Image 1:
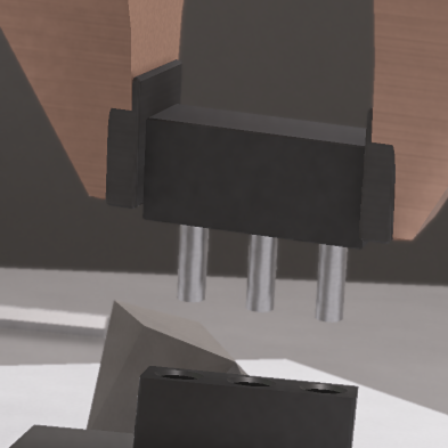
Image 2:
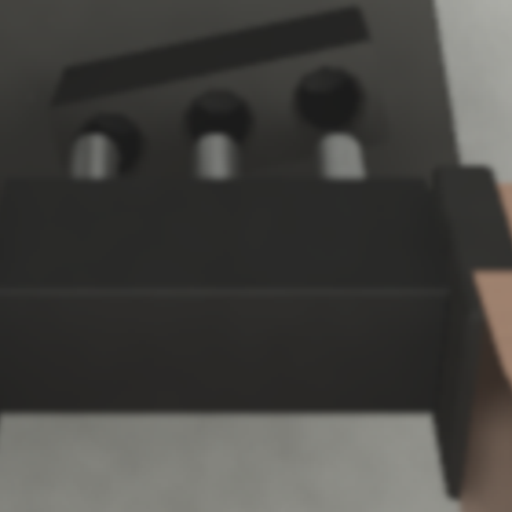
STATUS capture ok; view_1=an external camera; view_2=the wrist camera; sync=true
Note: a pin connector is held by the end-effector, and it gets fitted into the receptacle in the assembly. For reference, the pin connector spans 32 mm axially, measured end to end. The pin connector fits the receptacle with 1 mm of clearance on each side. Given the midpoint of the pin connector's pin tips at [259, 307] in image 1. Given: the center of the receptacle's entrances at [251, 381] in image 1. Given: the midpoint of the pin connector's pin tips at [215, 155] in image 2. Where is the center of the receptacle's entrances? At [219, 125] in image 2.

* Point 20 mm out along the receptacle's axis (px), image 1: [263, 263]
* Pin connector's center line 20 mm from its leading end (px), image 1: [266, 192]
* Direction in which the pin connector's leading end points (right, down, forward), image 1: [-0.10, 0.96, 0.26]
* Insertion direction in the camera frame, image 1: [-0.11, 0.99, 0.07]
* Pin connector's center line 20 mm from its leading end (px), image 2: [215, 272]
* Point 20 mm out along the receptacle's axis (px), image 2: [217, 194]
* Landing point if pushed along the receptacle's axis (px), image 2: [216, 115]
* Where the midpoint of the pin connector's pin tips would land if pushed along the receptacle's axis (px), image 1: [252, 380]
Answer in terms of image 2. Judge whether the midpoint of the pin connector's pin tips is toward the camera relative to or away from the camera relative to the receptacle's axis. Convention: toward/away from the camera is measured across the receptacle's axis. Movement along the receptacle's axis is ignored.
Toward
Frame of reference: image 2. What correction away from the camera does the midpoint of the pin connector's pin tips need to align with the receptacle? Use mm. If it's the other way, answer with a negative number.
1
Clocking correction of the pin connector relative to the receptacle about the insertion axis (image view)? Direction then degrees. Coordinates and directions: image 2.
CCW 12.5 deg
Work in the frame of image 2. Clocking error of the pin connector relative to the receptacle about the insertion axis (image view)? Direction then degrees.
CW 12.5 deg
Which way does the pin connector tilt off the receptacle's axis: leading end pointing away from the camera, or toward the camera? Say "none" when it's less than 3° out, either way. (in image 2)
Toward
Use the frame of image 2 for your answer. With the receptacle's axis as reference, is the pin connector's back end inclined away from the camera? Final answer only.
Yes
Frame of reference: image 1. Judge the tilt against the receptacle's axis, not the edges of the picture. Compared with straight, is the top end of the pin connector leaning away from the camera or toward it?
Toward
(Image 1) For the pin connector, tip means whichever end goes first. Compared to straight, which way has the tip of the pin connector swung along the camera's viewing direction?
Away from the camera
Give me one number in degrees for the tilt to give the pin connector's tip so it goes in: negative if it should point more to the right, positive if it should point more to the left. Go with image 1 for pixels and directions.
+2.5°
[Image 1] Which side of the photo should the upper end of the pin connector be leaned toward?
The right.
